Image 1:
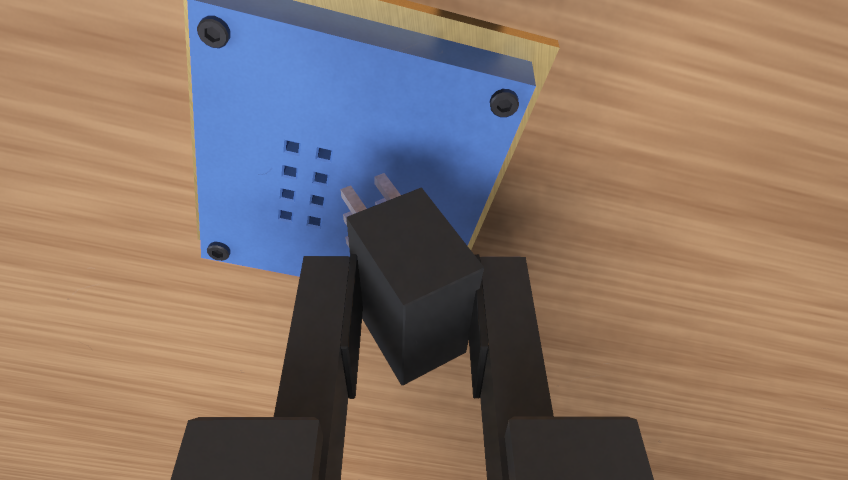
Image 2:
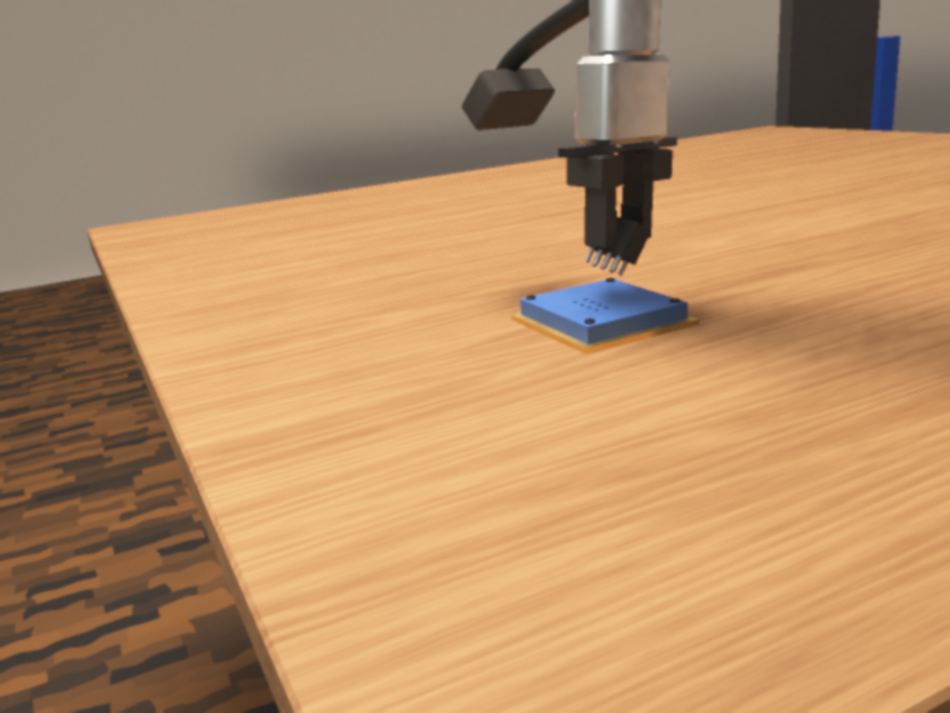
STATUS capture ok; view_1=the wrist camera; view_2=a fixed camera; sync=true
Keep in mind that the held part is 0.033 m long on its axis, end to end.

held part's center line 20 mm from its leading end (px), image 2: [616, 240]
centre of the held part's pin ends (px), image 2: [602, 268]
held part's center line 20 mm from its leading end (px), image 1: [407, 283]
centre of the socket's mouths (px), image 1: [303, 187]
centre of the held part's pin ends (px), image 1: [365, 220]
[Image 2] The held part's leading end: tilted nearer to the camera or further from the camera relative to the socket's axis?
nearer
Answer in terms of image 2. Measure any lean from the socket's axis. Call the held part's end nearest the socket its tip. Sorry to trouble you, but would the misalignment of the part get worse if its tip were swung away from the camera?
No
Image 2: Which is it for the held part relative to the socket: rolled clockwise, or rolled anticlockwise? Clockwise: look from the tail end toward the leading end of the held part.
anticlockwise
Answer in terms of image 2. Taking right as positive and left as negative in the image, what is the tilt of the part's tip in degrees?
-27°
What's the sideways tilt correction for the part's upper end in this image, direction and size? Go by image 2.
Left, 27°
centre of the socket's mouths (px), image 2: [591, 304]
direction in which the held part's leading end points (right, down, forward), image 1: [-0.51, -0.69, 0.52]
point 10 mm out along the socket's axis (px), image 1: [295, 212]
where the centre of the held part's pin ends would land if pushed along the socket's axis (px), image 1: [374, 171]
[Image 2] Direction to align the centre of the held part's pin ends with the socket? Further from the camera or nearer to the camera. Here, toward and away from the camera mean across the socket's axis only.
nearer
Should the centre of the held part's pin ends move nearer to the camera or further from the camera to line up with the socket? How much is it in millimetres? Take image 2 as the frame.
18.2 mm nearer
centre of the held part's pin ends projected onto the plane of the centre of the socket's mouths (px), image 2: [603, 296]
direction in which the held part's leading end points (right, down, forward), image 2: [-0.42, 0.91, 0.05]
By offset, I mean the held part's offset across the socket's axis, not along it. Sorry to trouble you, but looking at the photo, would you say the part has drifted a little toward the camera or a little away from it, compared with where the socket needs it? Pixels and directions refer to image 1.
toward
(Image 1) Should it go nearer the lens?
No
